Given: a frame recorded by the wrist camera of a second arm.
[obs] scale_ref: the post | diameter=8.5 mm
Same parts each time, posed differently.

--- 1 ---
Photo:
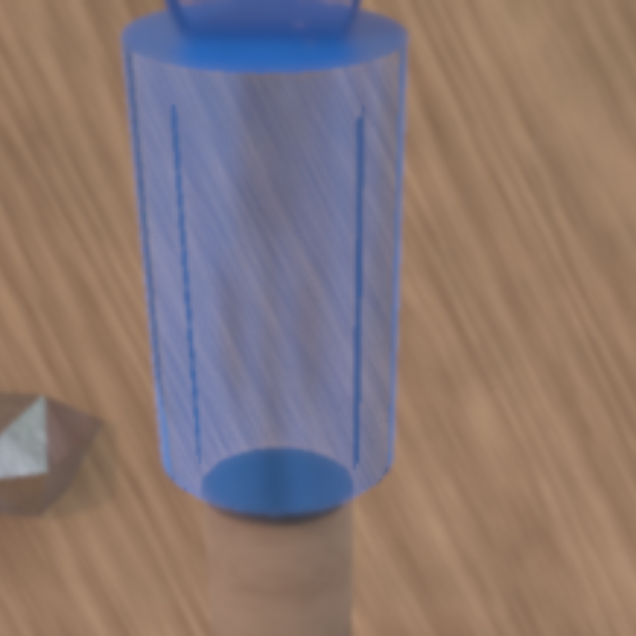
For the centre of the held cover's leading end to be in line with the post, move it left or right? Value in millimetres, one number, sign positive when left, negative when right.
0.1
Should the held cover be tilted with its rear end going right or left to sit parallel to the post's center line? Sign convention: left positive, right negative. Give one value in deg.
0
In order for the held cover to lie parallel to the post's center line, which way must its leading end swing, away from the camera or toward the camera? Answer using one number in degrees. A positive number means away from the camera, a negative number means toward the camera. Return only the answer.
0

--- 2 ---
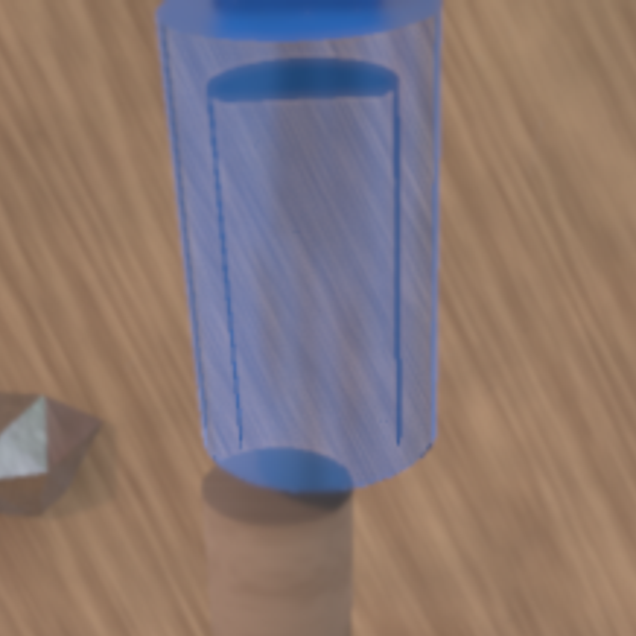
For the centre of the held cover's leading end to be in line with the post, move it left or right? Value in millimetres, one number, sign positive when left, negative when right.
2.4
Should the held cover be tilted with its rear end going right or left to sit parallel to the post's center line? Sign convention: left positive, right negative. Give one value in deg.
-2
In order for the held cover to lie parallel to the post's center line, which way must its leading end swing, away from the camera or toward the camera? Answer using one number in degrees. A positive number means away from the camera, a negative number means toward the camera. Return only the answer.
1

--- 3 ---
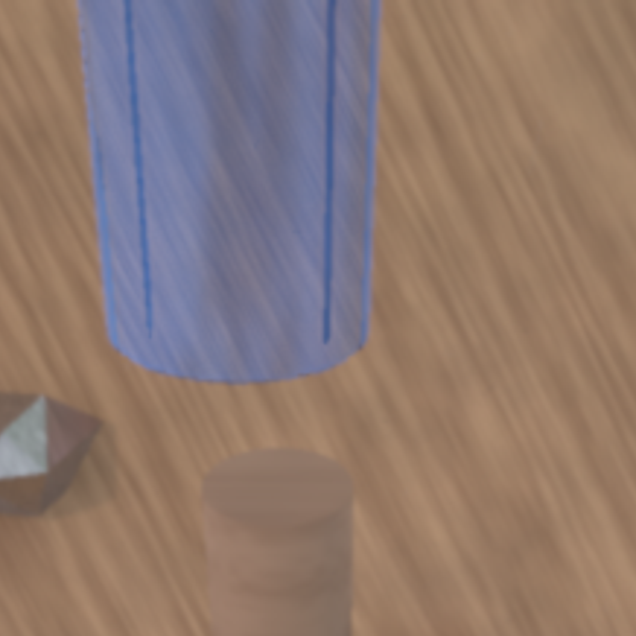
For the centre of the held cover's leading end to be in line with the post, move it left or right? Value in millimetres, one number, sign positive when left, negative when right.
-1.6
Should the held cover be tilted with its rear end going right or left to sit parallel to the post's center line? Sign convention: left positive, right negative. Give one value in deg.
1
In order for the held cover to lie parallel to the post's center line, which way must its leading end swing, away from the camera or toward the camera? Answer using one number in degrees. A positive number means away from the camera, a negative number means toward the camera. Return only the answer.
3

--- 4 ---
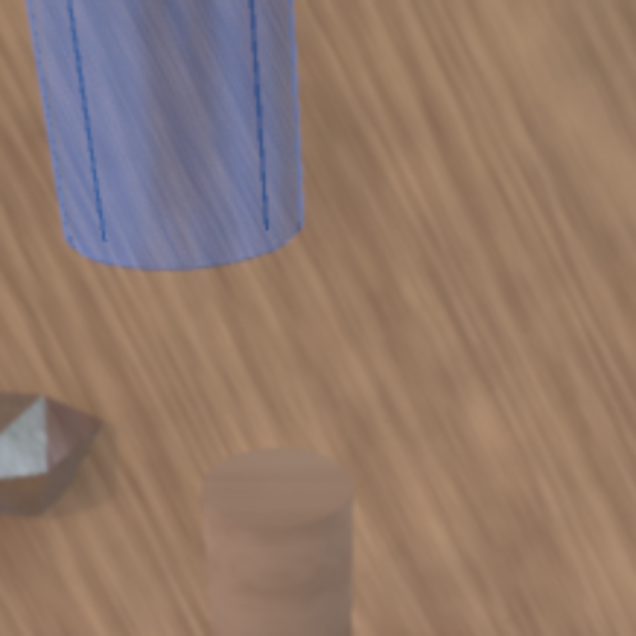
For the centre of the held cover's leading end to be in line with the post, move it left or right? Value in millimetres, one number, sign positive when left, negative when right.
-4.2
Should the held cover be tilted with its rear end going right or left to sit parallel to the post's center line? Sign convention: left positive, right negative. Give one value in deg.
-2
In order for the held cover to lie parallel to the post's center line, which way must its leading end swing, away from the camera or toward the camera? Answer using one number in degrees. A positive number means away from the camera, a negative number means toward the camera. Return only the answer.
1

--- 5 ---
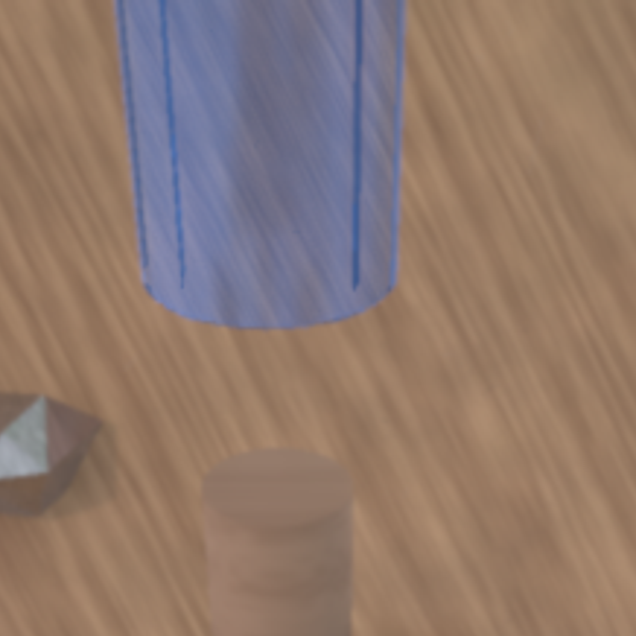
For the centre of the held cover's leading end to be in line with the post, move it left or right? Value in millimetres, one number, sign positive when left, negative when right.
0.0
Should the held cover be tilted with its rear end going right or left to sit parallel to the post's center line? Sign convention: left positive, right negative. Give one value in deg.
0
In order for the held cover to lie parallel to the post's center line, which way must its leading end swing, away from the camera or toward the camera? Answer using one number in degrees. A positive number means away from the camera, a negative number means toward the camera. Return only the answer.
0

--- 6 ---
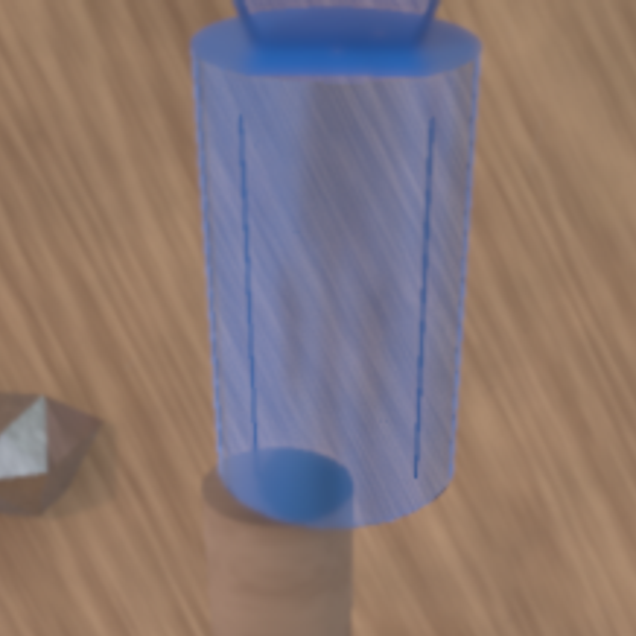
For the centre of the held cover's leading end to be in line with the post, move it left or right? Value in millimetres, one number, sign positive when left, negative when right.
3.3
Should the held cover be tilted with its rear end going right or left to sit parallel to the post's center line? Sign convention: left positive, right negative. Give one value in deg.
0
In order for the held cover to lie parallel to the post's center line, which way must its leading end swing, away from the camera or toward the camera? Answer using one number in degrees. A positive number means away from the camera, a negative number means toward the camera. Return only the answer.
0

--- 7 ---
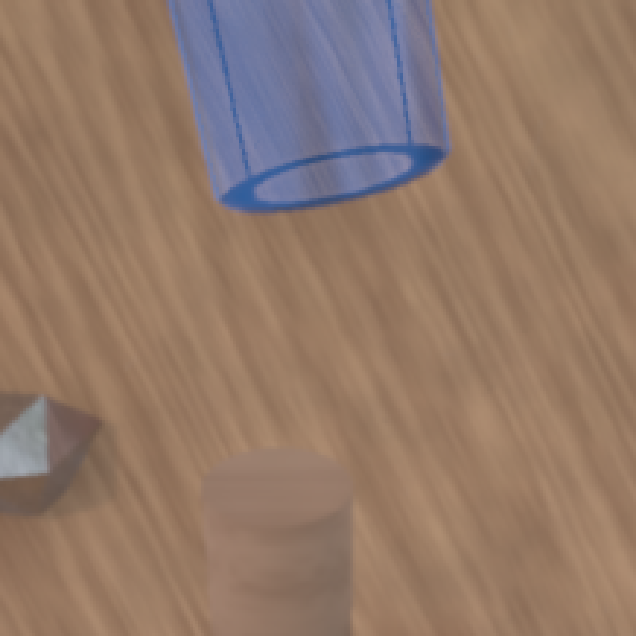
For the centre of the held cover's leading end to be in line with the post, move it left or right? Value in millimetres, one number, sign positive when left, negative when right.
3.3
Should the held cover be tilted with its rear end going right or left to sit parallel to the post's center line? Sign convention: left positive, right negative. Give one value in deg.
-11
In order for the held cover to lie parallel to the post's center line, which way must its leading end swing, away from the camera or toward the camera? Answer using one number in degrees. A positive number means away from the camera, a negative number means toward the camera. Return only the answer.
6

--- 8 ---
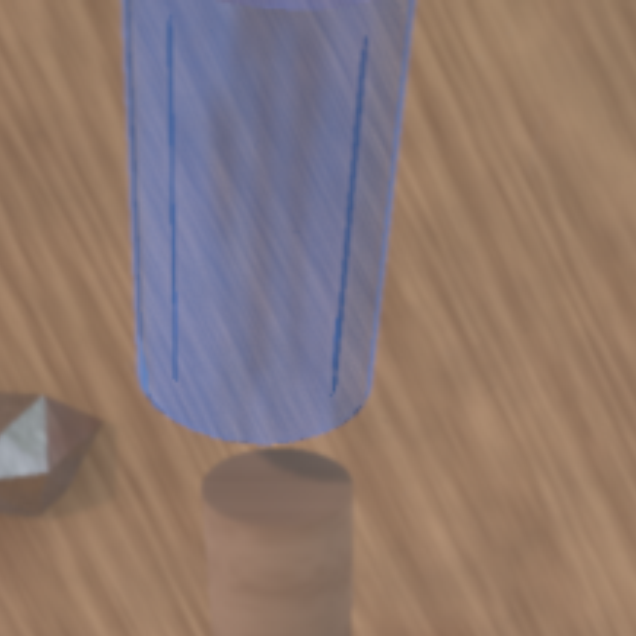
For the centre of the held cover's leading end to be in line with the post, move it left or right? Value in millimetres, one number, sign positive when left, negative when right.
-1.0
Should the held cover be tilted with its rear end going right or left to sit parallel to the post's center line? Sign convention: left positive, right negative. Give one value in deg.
4
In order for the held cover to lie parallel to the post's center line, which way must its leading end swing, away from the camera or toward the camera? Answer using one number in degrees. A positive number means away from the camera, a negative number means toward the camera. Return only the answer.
-8
